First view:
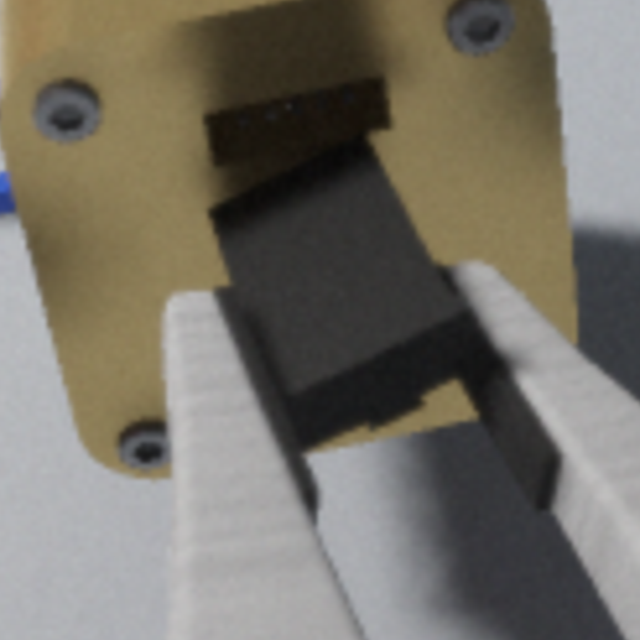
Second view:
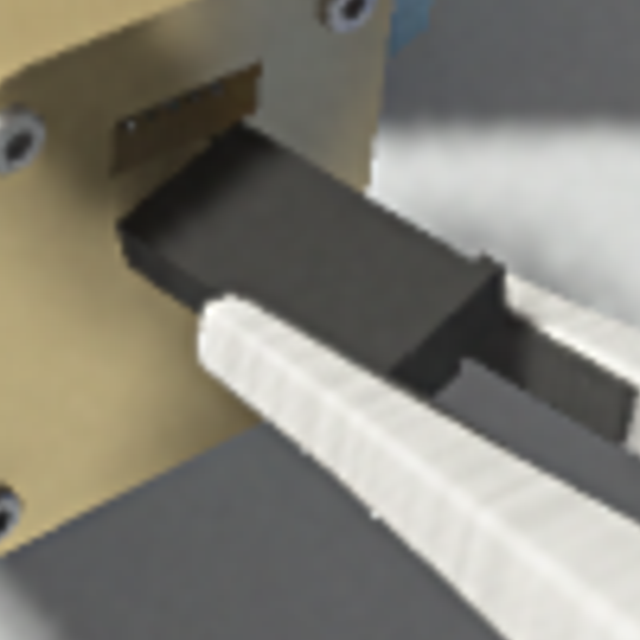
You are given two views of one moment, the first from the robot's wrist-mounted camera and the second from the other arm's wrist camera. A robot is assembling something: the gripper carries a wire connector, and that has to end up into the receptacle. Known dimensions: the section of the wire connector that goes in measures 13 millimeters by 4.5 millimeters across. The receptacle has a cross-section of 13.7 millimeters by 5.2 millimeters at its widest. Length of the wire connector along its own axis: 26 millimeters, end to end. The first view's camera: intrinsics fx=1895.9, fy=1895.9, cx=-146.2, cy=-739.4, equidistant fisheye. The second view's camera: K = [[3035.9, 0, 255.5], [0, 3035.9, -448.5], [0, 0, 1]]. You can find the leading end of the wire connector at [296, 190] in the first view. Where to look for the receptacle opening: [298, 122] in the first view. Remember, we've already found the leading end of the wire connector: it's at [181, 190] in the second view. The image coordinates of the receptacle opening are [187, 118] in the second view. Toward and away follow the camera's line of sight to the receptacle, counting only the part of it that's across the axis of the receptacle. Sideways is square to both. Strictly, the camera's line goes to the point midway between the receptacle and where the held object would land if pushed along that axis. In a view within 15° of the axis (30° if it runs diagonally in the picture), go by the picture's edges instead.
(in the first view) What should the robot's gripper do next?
Swing the wire connector's rear end 6 degrees left and 6 degrees farther from the camera, pivoting on its leading end. Roll it 14 degrees clockwise, as seen from its rear end. Move the wire connector 1.3 mm right and 5.3 mm closer to the camera. Then guide it straight in.
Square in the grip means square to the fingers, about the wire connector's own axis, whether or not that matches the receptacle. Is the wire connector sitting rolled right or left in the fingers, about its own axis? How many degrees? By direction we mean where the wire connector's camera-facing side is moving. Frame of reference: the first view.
left, 28 degrees
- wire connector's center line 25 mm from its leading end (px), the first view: [376, 377]
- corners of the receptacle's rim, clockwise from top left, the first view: [202, 113], [385, 74], [393, 128], [213, 167]
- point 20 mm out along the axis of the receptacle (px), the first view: [336, 292]
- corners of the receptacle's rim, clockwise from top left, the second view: [113, 122], [262, 59], [257, 114], [109, 178]
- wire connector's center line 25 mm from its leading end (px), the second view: [428, 348]
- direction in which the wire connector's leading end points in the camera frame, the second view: [-0.69, -0.30, 0.66]
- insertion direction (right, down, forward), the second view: [-0.61, -0.42, 0.67]
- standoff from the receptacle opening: 1.4 mm
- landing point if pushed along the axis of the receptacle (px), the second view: [170, 180]
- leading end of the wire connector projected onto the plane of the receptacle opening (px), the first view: [293, 179]
